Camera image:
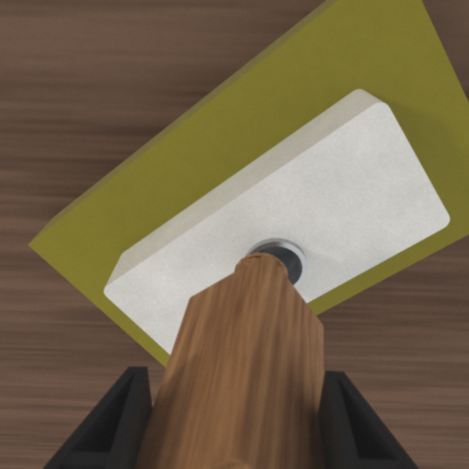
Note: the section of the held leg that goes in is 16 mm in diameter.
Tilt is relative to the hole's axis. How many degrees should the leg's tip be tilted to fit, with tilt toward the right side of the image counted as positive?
-6.6°

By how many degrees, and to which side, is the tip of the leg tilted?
6.6° to the right

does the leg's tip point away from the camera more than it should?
yes

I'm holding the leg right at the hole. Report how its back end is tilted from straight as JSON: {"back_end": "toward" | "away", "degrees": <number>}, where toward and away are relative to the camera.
{"back_end": "toward", "degrees": 3.8}

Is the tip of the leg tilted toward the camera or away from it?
away

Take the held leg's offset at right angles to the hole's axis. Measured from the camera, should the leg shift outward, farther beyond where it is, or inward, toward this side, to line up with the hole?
Outward

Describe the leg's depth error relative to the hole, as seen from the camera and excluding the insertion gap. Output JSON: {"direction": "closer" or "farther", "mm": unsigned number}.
{"direction": "closer", "mm": 3.7}

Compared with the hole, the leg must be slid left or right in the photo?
Right

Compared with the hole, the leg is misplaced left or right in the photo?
Left
